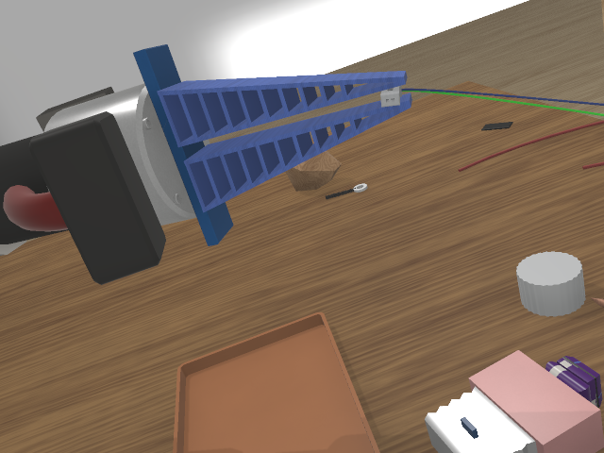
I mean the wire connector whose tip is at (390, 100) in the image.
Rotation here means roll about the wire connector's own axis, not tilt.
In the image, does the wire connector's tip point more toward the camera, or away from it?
toward
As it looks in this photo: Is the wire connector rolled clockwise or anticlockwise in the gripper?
clockwise
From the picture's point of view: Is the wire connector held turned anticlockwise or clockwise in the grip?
clockwise
